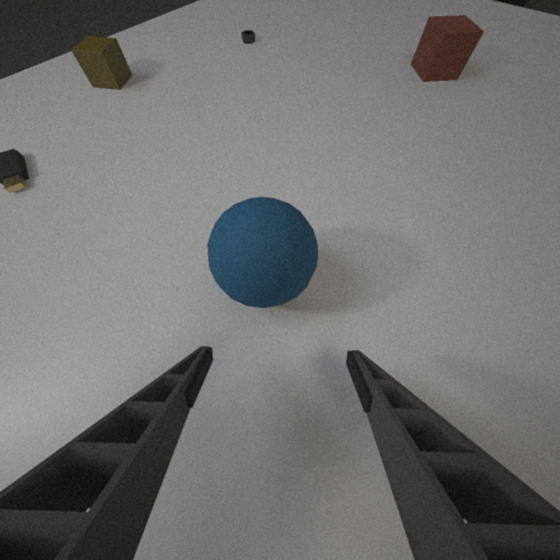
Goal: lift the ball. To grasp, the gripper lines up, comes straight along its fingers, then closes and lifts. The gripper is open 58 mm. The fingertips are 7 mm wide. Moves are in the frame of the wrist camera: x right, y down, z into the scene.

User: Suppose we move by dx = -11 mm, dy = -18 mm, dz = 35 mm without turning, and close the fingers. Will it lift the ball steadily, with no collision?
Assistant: No.

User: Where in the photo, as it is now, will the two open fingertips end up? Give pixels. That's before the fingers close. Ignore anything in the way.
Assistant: (210, 304) and (311, 306)

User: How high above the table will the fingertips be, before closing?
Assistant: 13 mm

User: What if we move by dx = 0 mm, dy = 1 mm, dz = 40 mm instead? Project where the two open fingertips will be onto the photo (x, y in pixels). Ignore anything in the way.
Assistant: (231, 334) and (328, 336)

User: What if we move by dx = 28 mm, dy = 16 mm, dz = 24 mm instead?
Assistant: (277, 369) and (386, 372)

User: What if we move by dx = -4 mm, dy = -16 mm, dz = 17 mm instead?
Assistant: (213, 311) and (328, 314)

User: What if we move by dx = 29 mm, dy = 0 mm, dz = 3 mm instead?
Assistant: (279, 351) and (409, 354)

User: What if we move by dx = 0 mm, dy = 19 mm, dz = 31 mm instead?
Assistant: (228, 370) and (331, 372)
